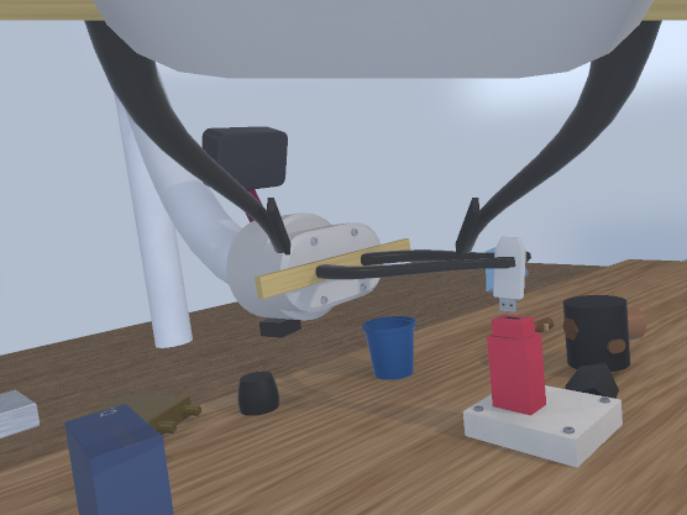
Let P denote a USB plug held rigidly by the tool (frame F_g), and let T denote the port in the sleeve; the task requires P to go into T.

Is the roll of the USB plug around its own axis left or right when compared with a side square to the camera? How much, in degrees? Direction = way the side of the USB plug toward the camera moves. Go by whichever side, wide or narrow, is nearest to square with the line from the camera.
Unclear from this view: somewhere between 32.0° left and 1.0° right. A closer look or another angle would help.
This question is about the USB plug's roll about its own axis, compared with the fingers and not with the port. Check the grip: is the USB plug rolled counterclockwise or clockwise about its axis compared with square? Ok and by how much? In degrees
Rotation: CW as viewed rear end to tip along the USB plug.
Can't tell exactly from this view: somewhere between 4.0° counterclockwise and 37.0° counterclockwise. I'd look again from closer, or from another side.
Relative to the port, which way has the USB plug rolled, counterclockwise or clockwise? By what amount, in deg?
Hard to tell from this view: probably between 5.0° clockwise and 28.0° counterclockwise. I'd look again from closer, or from another side.
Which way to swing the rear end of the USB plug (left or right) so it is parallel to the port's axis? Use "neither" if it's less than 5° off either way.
Left
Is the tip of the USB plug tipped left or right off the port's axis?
Left
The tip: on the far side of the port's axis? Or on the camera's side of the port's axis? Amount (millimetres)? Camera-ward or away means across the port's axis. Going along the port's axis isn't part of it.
Unclear from this view: probably between 6.0 mm to the camera's side and 4.0 mm to the far side. I'd look again from closer, or from another side.
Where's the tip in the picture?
[507, 311]
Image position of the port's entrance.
[512, 318]
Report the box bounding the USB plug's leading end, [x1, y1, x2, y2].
[498, 309, 516, 312]
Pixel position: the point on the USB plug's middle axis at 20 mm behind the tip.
[509, 270]
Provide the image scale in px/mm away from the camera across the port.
0.5
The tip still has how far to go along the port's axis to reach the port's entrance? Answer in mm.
3.4 mm
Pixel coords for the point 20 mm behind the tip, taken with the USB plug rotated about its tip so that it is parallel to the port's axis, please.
[504, 270]
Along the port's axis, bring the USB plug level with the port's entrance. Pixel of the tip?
[508, 318]
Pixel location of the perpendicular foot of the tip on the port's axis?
[511, 311]
